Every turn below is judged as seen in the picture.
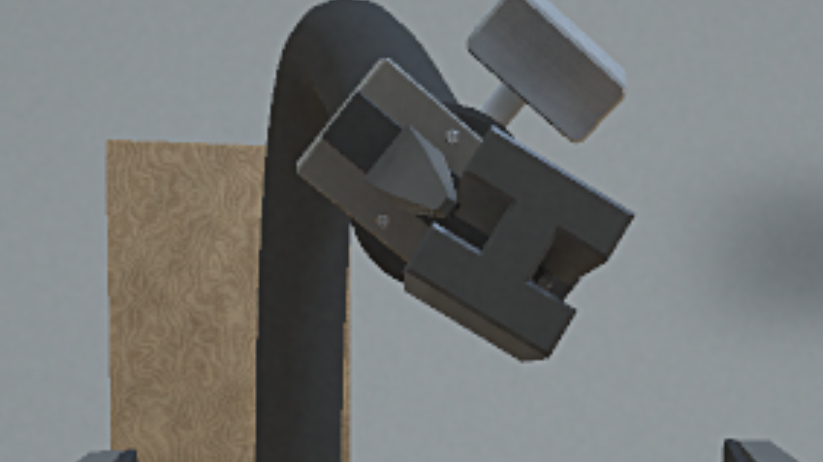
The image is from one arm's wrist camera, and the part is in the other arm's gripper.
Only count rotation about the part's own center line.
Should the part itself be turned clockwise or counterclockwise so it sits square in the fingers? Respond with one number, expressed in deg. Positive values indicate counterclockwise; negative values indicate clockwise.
-6.8
